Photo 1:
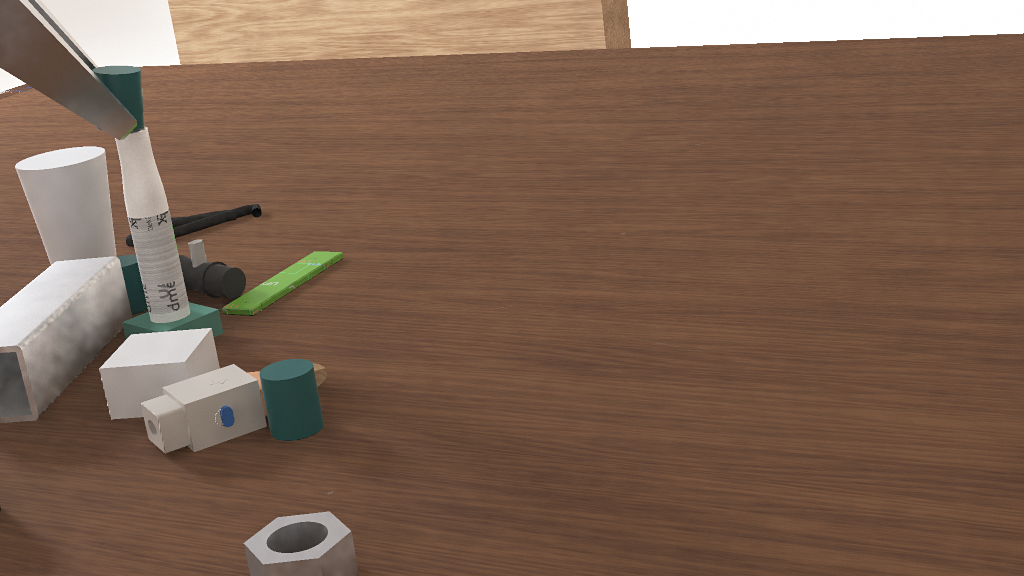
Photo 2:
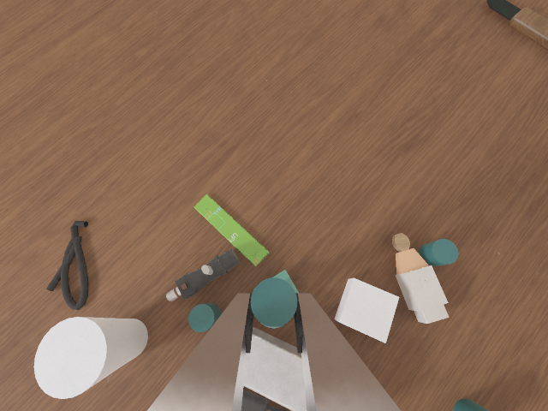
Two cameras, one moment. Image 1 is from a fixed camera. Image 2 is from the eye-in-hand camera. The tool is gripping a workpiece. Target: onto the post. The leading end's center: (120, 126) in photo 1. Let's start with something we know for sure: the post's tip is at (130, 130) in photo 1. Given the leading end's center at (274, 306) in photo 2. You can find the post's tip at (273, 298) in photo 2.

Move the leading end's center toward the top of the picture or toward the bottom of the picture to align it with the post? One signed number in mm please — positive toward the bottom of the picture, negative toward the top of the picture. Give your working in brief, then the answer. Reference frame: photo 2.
Leading end at (274, 306), post at (273, 298)
Gap along the axis ≈ 2.1 mm
Pushed straight on, it lands at (274, 306)
Its miss has a component of 7.8 px toward the bottom of the picture
Scale that way ≈ 2.23 px/mm
Offset = 7.8 / 2.23 = 3.5 mm
So: -3.5
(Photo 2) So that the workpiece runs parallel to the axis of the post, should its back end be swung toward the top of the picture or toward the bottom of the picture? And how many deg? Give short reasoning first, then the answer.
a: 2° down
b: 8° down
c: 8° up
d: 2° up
Leading end at (274, 306)
20 mm back along its center line: (274, 302)
If it were straight, that would be at (271, 309)
The difference has a component of 7.4 px toward the top of the picture
At about 2.67 px/mm, that's 7.4 / 2.67 = 2.8 mm
Its back end leans asin(2.8 / 20) = 8° that way, so its leading end points toward the bottom of the picture
So: b
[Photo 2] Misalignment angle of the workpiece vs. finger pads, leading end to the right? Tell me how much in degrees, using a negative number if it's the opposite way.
0
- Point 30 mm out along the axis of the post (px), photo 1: (114, 54)
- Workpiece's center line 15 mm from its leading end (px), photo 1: (118, 88)
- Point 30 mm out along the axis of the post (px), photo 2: (269, 300)
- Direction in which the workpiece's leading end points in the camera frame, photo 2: [0.00, 0.43, 0.90]
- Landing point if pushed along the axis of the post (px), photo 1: (121, 131)
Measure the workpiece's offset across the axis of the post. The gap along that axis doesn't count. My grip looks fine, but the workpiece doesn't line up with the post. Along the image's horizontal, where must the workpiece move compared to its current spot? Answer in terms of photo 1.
To the right of it.
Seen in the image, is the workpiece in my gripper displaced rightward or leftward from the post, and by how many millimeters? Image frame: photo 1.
Leftward, 3.5 mm
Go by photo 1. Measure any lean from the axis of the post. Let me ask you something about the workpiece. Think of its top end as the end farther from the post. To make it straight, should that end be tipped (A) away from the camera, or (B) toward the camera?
A
